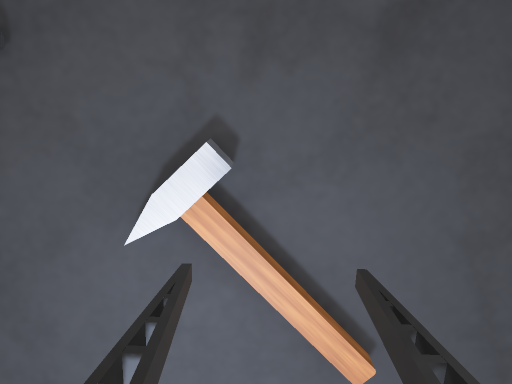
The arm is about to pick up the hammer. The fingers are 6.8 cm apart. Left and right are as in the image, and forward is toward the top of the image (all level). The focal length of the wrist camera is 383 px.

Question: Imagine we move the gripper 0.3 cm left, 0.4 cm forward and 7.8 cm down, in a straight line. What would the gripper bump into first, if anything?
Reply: Nothing

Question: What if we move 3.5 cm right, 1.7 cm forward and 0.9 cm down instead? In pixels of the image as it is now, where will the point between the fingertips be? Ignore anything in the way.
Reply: (356, 228)

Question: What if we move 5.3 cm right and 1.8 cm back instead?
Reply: (399, 315)
